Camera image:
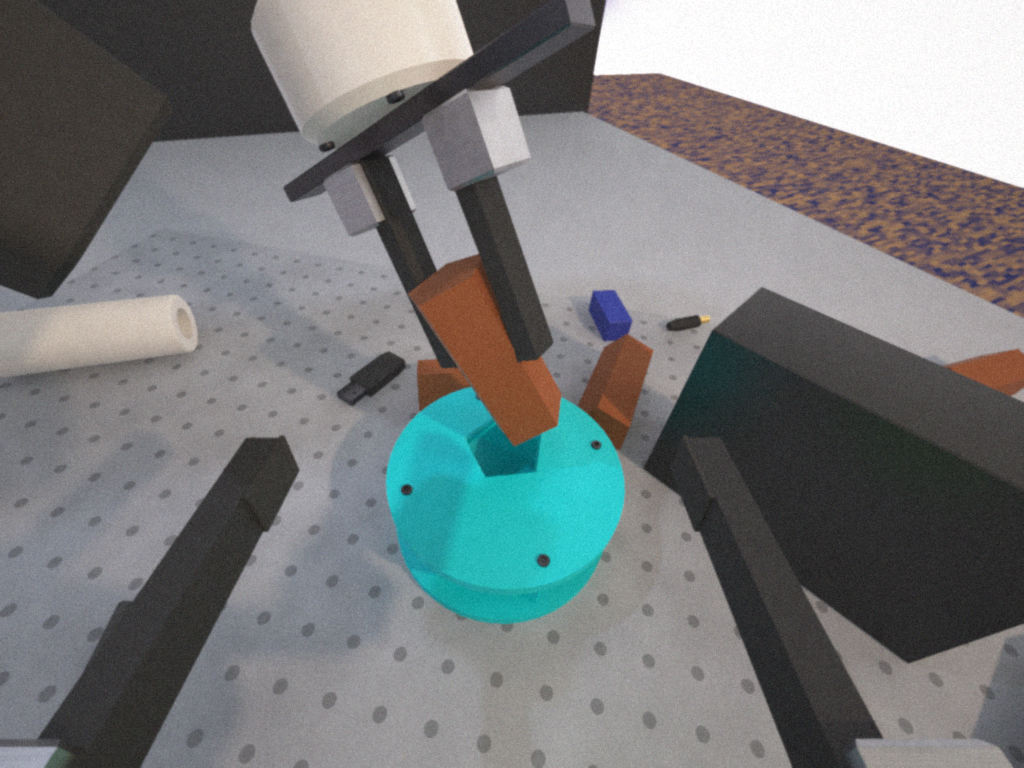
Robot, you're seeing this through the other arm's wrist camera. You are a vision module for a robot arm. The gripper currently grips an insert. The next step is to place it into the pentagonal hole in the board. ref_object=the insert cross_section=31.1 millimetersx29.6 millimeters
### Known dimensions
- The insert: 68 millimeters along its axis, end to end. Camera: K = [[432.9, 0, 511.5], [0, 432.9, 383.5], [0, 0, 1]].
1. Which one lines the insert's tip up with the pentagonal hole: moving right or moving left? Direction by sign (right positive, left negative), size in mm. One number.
-9

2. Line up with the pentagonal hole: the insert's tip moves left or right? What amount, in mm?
9 mm left

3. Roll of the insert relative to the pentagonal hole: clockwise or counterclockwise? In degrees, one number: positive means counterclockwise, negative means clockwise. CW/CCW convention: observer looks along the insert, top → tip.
0

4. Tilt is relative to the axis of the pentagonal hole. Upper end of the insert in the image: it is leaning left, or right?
left

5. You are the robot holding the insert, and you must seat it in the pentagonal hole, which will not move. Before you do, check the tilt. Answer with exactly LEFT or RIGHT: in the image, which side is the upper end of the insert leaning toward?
LEFT

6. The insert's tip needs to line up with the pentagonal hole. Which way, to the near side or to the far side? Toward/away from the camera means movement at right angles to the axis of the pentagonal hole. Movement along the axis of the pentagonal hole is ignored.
Near side

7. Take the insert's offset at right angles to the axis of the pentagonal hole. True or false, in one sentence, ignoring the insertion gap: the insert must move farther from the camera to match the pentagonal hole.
False, it must not move farther from the camera.

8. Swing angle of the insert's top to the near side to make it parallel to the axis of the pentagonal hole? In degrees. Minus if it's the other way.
6

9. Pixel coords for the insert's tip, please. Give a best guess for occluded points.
(530, 416)

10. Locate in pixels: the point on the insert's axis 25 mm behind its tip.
(503, 372)

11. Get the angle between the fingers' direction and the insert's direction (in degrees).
12

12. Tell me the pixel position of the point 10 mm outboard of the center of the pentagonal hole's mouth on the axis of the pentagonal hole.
(506, 431)

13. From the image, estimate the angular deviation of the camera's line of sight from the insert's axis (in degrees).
54

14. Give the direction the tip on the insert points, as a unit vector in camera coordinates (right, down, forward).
[0.45, 0.73, 0.52]

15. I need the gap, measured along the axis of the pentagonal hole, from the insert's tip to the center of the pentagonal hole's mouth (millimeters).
16

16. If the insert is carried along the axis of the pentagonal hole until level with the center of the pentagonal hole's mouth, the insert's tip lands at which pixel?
(527, 440)

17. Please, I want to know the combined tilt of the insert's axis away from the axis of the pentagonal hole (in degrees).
32
